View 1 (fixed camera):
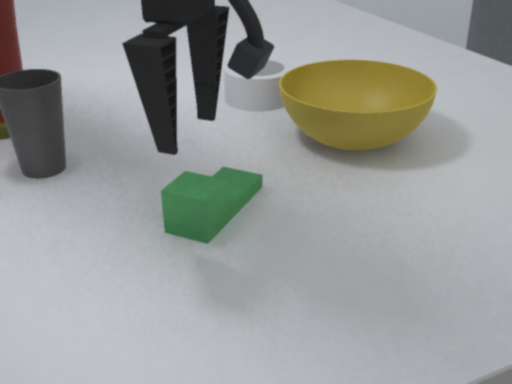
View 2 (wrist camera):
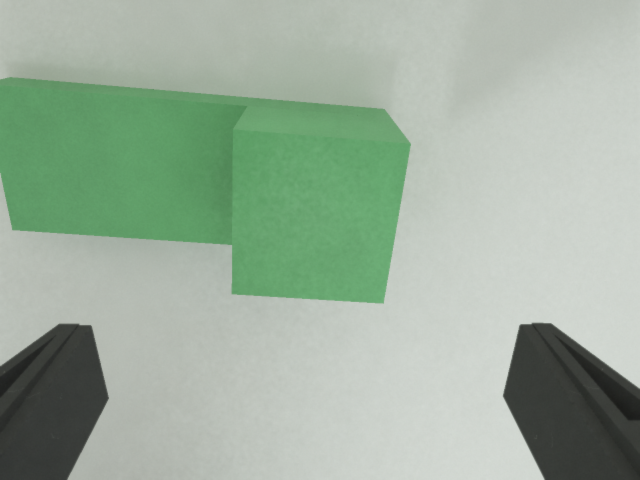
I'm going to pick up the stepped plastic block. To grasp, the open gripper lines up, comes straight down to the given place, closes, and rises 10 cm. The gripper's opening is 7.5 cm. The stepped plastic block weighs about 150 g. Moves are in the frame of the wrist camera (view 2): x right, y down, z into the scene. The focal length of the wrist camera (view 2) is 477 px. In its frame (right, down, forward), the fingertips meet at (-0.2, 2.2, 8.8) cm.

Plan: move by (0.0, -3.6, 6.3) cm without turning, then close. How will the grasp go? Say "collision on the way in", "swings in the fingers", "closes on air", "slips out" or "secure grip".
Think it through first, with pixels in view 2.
Open fingertips: (193, 196) and (431, 197)
Their height above the table: 2.8 cm
Way in: clear.
The fingers overlap it by 2.0 cm from their tips.
Width at the pads: 4.6 cm
Once gripped, the pads press on it head-on.
Weight: about 150 g
Center of mass: (244, 182), 2.3 cm horizontally from the middle of where it's gripped
The pads can hold that.
Answer: secure grip

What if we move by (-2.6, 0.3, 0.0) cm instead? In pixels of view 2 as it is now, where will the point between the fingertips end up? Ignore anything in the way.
(164, 376)
